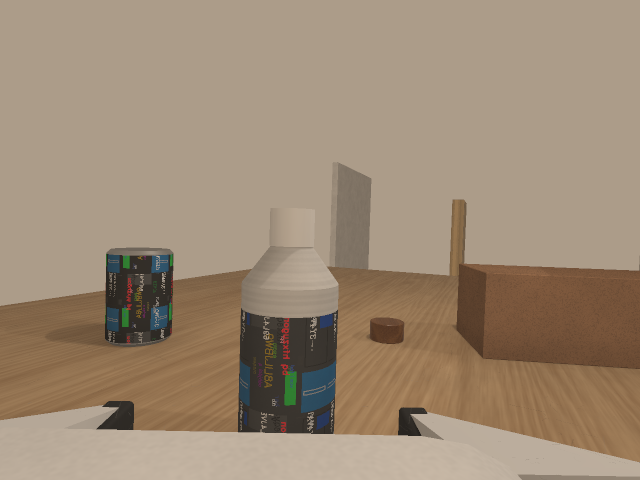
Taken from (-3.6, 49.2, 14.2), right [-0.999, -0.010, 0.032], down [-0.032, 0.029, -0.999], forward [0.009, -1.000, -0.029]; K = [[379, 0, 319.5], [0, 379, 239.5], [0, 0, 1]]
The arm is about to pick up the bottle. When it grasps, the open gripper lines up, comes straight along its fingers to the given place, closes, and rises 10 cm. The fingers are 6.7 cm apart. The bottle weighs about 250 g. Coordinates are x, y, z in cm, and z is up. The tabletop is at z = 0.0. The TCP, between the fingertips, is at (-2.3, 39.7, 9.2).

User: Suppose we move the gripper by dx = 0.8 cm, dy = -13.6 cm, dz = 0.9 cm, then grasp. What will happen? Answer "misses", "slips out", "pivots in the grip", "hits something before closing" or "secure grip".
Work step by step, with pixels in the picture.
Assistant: Open fingertips: (232, 292) and (341, 295)
Their height above the table: 10.1 cm
Way in: clear.
The fingers overlap it by 2.4 cm from their tips.
Width at the pads: 5.7 cm
Once gripped, the pads press on it about 10° from head-on.
Weight: about 250 g
Center of mass: (288, 351)
The pads can hold that.
Answer: secure grip

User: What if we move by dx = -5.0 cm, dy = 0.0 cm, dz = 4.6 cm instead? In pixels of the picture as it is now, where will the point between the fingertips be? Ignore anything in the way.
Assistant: (472, 247)
